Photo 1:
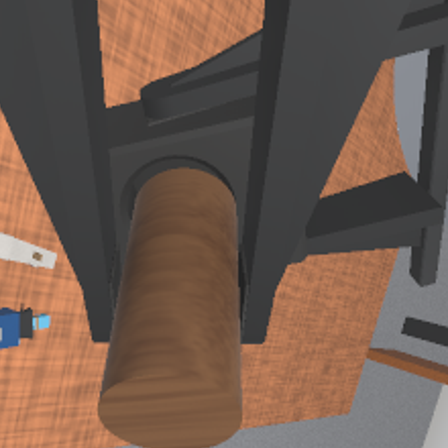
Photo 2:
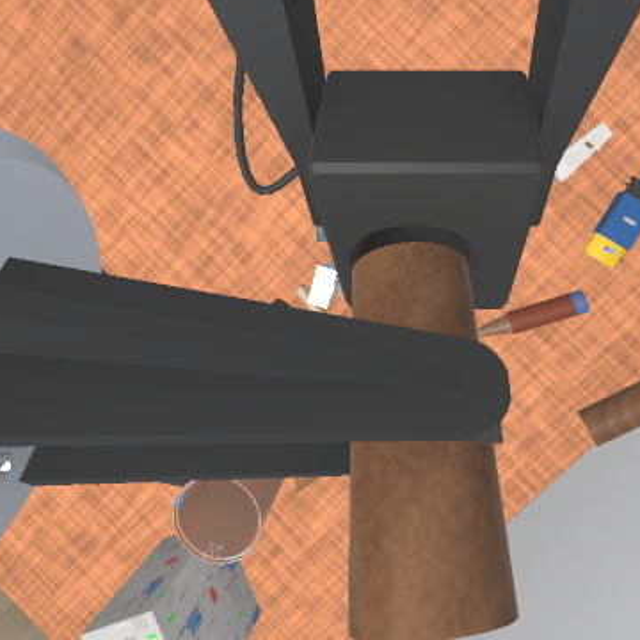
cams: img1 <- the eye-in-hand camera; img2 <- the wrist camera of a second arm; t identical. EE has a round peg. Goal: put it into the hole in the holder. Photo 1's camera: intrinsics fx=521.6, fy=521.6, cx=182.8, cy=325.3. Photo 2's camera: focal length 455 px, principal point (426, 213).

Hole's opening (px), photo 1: (178, 210)
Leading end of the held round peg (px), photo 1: (185, 213)
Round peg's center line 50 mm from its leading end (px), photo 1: (172, 375)
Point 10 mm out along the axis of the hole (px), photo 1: (177, 232)
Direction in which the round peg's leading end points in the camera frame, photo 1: [0.05, -0.75, 0.66]
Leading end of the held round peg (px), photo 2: (410, 271)
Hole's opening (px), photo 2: (414, 263)
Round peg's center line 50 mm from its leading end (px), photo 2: (428, 549)
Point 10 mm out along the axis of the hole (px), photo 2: (413, 302)
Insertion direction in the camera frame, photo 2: [0.00, -0.79, 0.62]
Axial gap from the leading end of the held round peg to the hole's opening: 3.4 mm
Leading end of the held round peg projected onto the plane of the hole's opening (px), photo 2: (410, 258)
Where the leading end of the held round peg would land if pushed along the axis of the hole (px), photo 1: (185, 206)
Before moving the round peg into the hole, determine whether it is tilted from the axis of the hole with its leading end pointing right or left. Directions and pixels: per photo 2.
Left
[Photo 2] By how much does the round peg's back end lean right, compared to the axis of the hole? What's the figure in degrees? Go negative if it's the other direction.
4.7
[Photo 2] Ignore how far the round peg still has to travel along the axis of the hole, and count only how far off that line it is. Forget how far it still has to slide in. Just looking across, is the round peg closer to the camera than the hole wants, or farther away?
closer
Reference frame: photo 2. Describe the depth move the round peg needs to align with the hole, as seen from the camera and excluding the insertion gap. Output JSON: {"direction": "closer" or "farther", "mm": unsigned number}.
{"direction": "farther", "mm": 2.1}
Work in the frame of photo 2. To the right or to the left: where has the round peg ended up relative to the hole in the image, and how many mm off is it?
To the left, 0.9 mm
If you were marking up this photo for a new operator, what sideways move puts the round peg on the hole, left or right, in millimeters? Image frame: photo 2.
Right, 0.9 mm
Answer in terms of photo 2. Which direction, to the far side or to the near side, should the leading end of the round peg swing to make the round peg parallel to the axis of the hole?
Far side
